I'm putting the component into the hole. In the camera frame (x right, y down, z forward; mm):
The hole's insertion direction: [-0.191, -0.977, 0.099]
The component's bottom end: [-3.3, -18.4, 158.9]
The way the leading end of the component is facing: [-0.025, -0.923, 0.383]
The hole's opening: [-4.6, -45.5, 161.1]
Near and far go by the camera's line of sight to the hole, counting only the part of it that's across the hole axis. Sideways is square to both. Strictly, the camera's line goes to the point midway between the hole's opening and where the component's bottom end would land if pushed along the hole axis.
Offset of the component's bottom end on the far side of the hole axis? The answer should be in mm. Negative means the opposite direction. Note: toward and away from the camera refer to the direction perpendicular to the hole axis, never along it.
+0.4

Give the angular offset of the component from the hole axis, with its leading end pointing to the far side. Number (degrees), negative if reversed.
+17

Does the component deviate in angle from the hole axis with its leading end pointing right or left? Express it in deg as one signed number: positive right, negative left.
+8

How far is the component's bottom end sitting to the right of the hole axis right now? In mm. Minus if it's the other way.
-3.9
